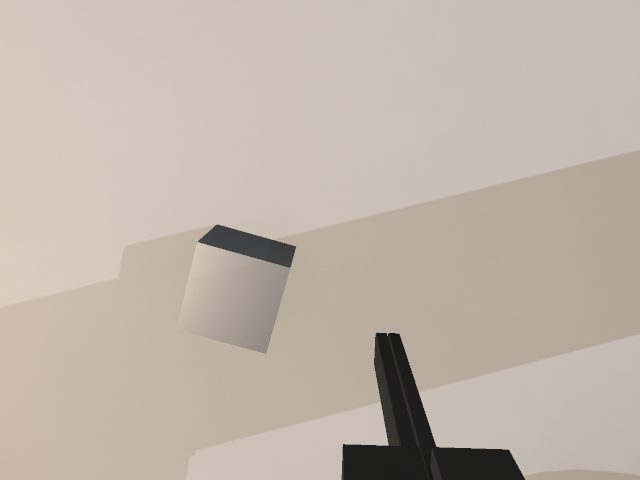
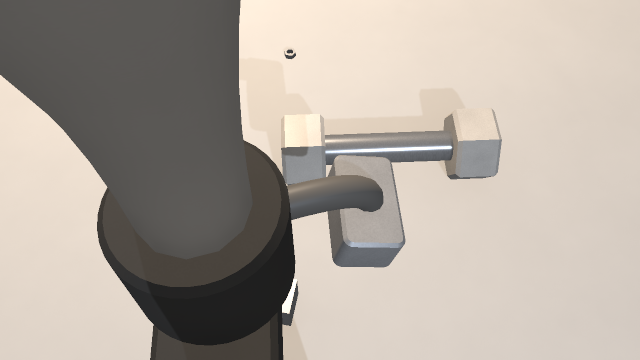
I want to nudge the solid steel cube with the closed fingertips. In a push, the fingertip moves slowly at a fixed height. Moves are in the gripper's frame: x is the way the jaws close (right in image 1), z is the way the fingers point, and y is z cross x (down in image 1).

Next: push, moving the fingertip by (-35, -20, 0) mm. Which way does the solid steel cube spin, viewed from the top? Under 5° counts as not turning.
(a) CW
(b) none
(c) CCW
c

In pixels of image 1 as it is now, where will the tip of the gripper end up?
(268, 280)
